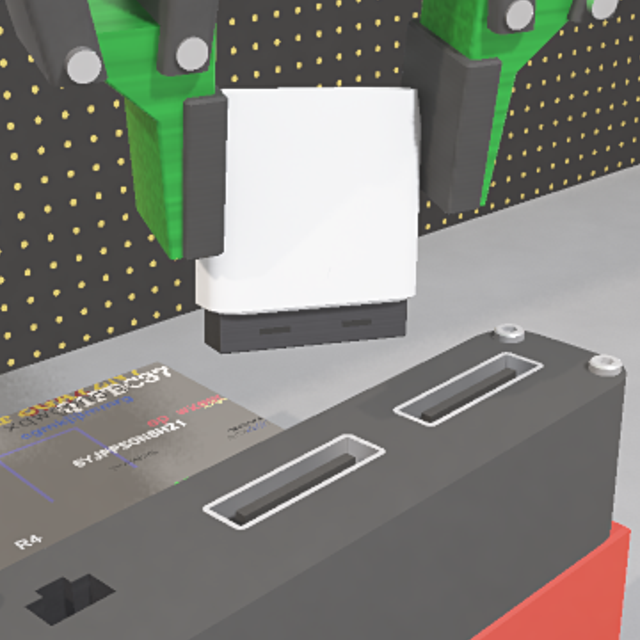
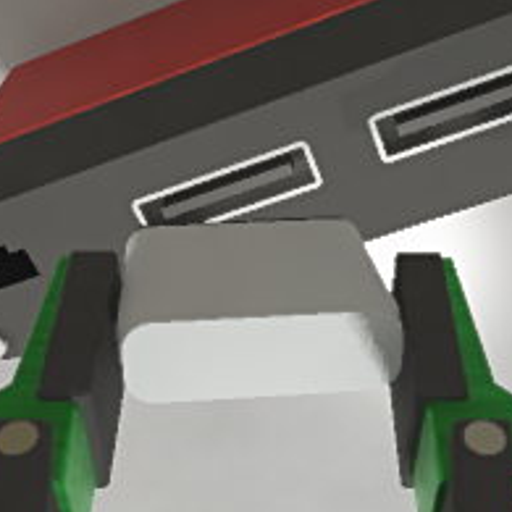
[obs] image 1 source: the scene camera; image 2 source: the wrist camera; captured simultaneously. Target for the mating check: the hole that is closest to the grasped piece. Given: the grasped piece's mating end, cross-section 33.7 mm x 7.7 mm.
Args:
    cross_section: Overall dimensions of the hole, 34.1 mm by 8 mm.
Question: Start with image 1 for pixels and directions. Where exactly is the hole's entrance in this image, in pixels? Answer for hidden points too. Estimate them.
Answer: (297,479)
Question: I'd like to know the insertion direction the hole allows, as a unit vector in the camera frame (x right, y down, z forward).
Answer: [0.03, 0.91, 0.42]
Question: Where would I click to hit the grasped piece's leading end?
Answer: (306,340)
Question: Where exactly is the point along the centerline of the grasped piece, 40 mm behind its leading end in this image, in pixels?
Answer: (310,96)
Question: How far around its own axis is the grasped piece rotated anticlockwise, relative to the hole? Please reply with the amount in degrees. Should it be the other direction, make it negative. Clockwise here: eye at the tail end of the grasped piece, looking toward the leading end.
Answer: -21
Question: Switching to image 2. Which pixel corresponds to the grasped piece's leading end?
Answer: (241,241)
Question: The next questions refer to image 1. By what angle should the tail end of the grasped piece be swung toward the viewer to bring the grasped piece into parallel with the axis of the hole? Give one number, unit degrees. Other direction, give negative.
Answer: 10
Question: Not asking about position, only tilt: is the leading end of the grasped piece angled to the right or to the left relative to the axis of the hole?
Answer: Left
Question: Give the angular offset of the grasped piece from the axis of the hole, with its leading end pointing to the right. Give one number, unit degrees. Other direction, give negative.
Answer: -2
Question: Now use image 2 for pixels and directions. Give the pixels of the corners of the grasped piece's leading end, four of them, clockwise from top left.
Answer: (138,224), (341,215), (340,257), (141,267)
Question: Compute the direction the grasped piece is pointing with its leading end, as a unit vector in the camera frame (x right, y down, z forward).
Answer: [-0.11, -0.39, 0.92]
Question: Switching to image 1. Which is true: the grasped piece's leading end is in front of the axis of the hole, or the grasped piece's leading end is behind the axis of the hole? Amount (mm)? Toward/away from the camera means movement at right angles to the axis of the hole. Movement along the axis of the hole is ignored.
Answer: Behind, 4.5 mm
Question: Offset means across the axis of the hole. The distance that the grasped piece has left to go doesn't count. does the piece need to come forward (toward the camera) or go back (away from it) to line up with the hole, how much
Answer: forward, 4.5 mm
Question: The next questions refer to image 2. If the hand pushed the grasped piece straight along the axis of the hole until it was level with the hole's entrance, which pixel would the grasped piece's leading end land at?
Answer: (245,178)
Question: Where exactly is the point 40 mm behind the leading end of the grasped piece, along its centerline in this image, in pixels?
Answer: (263,353)
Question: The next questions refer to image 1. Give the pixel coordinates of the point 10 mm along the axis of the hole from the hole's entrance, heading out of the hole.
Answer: (296,427)
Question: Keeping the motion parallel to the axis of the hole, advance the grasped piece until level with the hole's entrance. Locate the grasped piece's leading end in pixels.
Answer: (308,465)
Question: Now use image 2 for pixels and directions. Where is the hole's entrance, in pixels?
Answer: (226,193)
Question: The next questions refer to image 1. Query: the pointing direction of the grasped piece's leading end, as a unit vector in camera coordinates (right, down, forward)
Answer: [-0.01, 0.97, 0.25]
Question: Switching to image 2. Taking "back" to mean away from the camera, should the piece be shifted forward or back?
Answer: back
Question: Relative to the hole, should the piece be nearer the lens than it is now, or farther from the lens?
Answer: Farther
